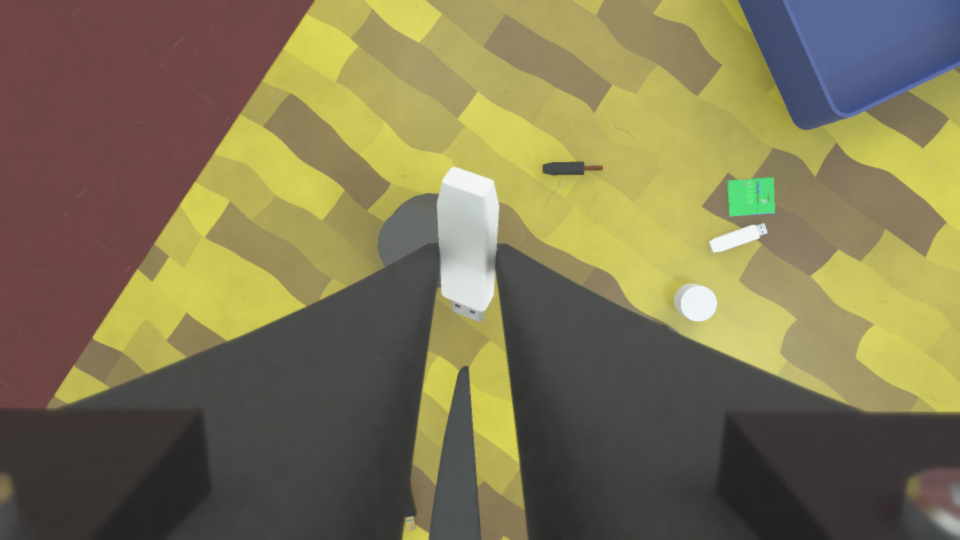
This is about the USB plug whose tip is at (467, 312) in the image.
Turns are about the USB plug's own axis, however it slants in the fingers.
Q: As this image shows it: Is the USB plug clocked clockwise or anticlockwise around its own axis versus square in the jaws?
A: Clockwise
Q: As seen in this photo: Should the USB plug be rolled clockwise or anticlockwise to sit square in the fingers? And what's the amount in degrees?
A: 25° anticlockwise
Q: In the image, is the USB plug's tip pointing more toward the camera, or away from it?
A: Away
